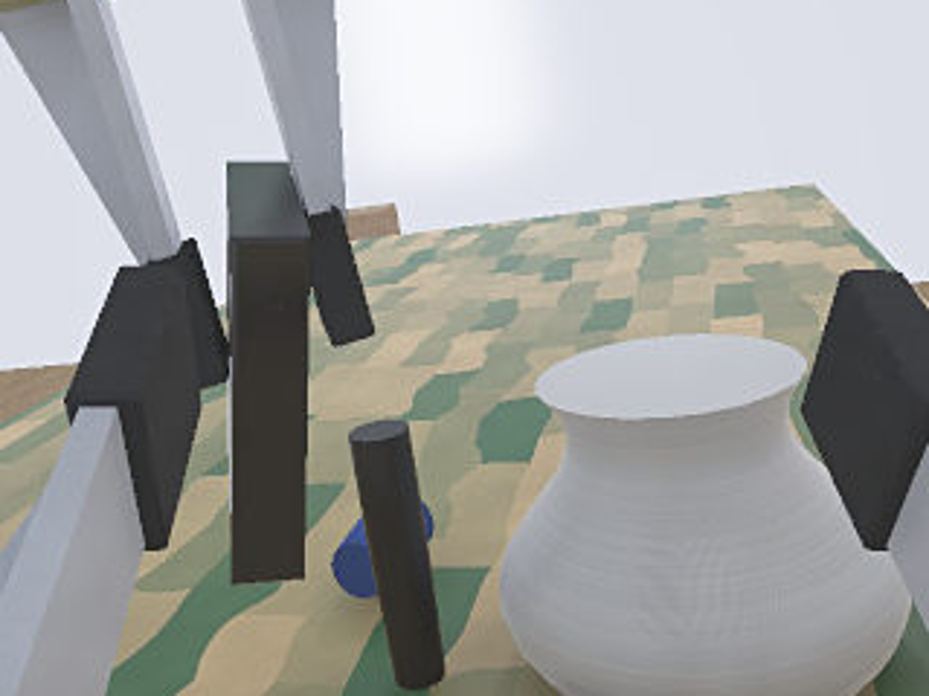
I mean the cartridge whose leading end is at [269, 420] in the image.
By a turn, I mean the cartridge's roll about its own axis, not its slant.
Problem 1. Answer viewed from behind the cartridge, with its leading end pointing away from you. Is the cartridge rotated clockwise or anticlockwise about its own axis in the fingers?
Anticlockwise
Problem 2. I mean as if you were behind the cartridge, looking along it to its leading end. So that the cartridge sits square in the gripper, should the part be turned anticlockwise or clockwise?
Clockwise
